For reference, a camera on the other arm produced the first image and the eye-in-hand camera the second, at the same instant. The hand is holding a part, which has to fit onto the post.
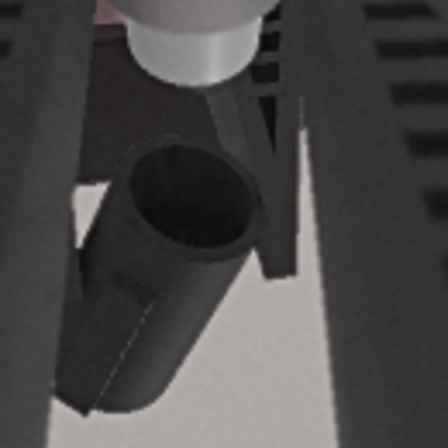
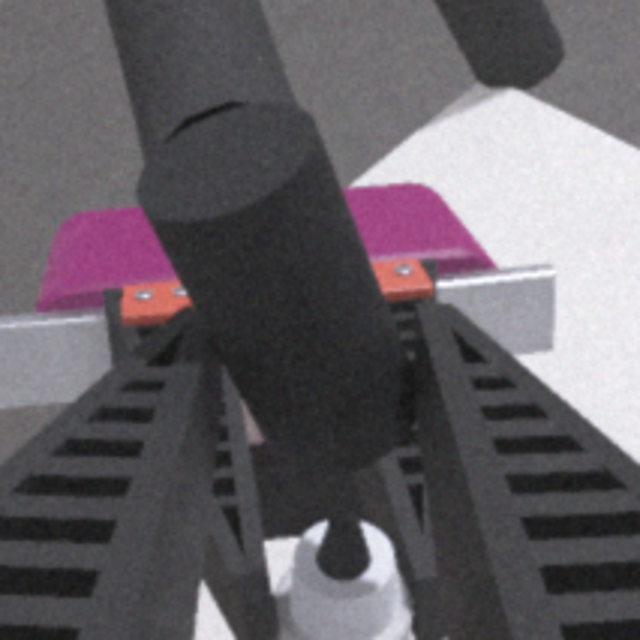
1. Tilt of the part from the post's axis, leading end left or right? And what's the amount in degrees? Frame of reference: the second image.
Right, 18 degrees
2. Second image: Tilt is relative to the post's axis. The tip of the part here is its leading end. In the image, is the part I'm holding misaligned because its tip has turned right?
Yes
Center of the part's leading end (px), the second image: x=343, y=414
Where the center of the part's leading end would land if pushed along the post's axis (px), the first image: x=192, y=90
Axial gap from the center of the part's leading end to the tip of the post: 20.4 mm
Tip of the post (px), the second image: x=344, y=526
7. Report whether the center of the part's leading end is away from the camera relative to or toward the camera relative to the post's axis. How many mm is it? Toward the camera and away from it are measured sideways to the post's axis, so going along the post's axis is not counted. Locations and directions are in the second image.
Away, 1.6 mm
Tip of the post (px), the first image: x=193, y=79
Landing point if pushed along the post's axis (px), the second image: x=341, y=517
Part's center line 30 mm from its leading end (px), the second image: x=257, y=229
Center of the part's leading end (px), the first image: x=192, y=195
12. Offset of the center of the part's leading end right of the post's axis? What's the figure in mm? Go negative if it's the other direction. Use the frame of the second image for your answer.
-0.4
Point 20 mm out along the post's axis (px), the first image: x=193, y=182
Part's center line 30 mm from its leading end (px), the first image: x=125, y=320
